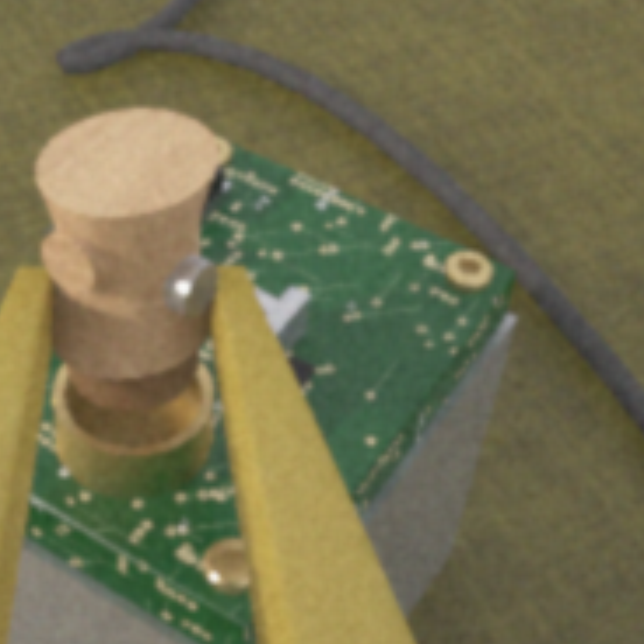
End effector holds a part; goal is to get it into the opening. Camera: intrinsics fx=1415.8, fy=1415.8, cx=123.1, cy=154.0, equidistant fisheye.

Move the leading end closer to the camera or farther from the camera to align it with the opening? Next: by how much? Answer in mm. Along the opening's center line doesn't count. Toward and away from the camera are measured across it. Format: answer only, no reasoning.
2.3 mm closer
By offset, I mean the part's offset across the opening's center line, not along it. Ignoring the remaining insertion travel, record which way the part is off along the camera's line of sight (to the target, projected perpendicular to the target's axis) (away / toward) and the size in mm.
Away, 2.3 mm
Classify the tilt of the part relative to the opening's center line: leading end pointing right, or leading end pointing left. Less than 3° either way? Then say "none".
none
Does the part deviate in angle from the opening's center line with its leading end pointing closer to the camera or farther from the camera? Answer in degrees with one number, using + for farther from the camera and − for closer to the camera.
-6
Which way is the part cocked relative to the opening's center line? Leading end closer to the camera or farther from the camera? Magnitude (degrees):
6° closer
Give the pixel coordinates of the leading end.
(133, 366)
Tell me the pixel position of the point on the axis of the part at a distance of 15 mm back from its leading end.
(130, 268)
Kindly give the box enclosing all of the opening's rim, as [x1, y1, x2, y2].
[63, 341, 203, 447]
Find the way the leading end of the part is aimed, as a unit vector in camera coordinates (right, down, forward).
[0.02, 0.83, 0.56]
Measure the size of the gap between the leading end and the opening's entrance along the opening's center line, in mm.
2.1
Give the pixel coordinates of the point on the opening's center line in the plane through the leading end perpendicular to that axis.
(133, 381)
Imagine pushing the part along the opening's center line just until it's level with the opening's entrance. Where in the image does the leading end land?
(133, 378)
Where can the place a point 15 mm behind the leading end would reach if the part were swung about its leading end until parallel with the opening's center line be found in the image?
(133, 277)
